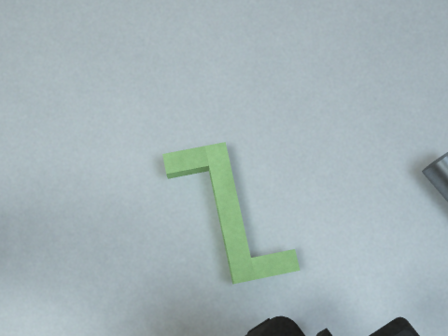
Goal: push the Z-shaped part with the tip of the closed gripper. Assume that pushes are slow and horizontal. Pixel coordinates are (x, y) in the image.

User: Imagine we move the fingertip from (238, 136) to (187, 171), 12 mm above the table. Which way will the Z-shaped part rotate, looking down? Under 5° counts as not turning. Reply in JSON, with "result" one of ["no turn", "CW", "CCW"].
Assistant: {"result": "CCW"}
